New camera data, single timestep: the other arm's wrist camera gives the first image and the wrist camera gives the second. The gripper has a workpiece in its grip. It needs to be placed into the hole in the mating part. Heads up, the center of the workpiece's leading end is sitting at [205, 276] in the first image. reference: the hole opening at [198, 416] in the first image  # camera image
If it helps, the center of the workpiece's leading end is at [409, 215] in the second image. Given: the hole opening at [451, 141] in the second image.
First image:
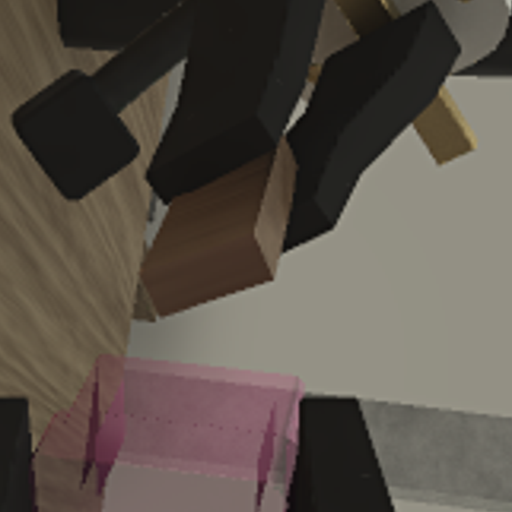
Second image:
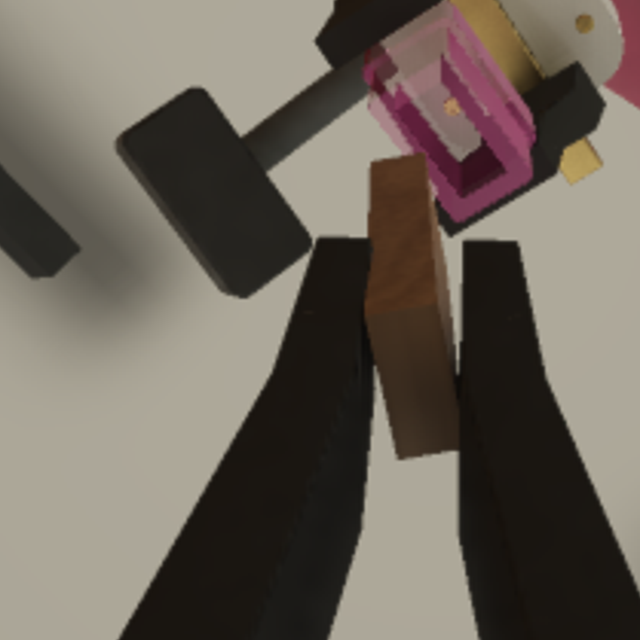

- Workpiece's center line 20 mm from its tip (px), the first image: [223, 225]
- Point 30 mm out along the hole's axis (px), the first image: [240, 302]
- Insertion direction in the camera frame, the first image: [-0.20, 0.53, -0.82]
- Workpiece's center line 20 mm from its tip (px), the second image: [411, 274]
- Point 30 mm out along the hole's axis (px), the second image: [455, 229]
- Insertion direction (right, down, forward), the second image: [-0.02, -0.47, 0.88]
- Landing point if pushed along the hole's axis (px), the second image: [411, 133]
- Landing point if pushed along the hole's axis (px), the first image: [160, 382]
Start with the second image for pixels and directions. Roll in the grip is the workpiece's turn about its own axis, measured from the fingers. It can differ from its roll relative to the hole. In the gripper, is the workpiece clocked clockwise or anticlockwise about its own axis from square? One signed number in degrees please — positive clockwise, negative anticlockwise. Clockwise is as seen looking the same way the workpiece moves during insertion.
-11
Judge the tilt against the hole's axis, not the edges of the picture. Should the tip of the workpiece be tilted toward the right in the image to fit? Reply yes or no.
yes
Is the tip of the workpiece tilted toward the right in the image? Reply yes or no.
no
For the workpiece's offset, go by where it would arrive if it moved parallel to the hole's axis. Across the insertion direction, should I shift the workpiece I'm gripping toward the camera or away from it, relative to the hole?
I should shift it away from the camera.
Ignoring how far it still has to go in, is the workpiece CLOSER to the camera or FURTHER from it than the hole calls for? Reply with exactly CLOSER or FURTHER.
CLOSER
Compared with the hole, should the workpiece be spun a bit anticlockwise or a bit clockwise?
anticlockwise
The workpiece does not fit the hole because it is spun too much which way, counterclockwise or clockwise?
clockwise
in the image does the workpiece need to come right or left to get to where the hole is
right
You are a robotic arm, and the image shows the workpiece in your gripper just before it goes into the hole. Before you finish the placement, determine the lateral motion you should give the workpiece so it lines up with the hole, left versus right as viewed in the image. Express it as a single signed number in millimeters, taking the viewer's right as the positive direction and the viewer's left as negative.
+6.6 mm
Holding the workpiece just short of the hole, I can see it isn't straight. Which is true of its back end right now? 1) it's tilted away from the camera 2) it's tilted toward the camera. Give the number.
2
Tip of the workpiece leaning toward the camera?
No
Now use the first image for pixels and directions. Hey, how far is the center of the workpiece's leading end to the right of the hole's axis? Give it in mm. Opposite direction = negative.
-6.1
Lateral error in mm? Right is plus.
-6.1 mm
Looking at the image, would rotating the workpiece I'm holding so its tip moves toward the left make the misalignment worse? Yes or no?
No
